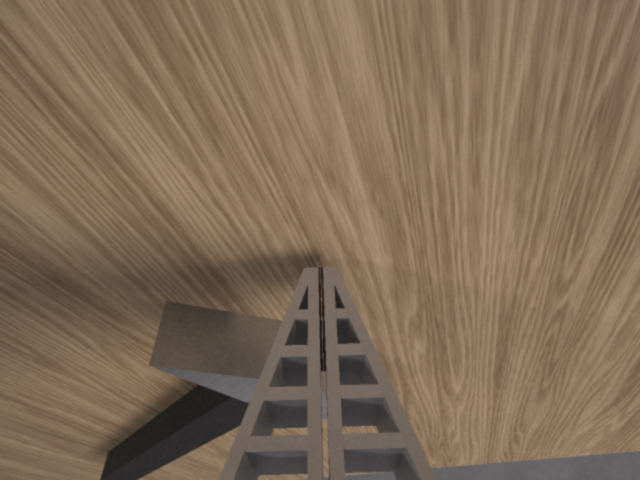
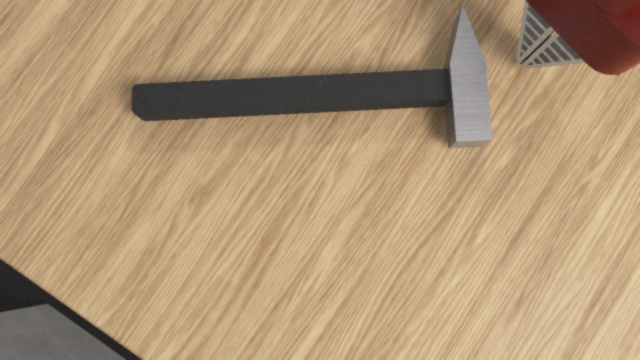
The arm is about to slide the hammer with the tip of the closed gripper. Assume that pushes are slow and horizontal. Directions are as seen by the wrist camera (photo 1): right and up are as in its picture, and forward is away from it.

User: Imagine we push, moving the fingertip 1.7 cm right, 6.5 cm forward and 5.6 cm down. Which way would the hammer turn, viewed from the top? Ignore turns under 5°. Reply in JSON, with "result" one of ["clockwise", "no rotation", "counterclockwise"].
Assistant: {"result": "clockwise"}
